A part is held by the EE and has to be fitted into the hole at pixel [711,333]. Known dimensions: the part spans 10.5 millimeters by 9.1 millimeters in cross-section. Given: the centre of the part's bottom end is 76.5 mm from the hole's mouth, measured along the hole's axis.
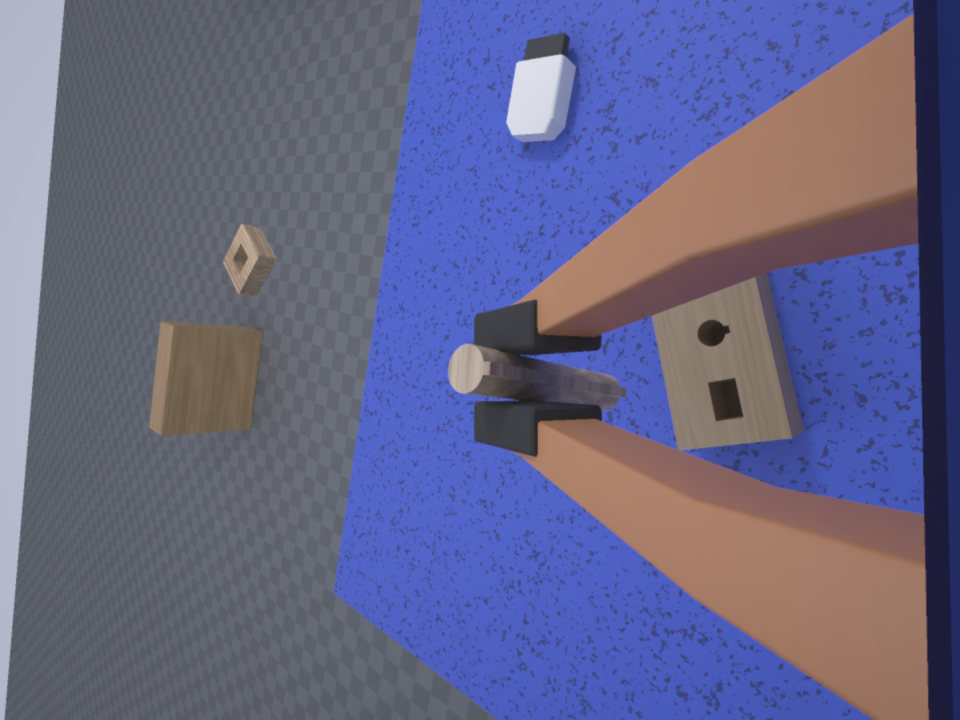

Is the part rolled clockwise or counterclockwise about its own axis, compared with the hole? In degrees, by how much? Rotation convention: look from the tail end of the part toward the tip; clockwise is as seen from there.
11° clockwise
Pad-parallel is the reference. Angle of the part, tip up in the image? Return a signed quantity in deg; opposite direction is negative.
-6
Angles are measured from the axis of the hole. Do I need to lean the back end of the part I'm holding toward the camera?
Yes.
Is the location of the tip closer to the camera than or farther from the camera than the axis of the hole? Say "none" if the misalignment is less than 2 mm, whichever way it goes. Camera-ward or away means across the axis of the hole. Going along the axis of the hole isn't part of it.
Farther
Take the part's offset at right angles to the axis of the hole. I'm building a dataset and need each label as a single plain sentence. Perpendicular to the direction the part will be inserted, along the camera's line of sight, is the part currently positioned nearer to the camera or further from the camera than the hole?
It is positioned further from the camera.
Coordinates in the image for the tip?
(604, 392)
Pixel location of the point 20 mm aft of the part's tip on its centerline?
(559, 384)
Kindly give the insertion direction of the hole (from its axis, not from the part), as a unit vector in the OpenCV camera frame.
[0.61, 0.02, 0.79]
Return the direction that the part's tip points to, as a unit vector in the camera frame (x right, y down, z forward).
[0.66, 0.13, 0.74]
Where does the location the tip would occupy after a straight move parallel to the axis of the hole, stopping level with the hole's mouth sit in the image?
(697, 387)
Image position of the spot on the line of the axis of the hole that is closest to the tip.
(622, 312)
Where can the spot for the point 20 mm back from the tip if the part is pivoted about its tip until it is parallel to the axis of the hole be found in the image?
(564, 394)
